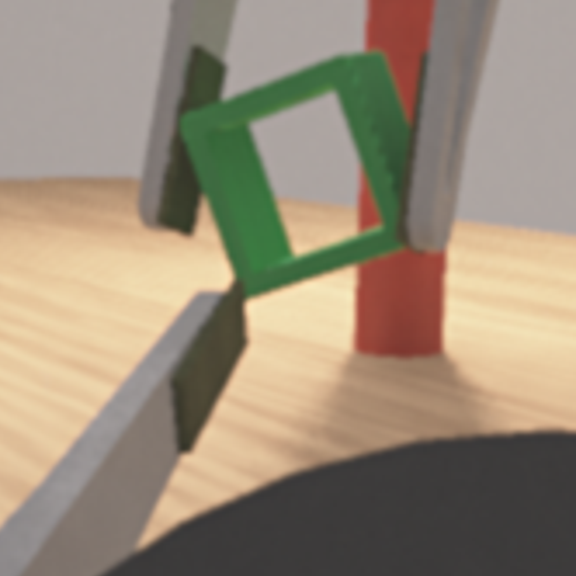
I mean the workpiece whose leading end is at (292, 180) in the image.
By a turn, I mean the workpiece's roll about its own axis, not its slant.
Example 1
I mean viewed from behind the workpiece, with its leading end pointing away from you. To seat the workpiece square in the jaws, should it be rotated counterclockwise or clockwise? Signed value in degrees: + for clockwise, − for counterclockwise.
-21.1
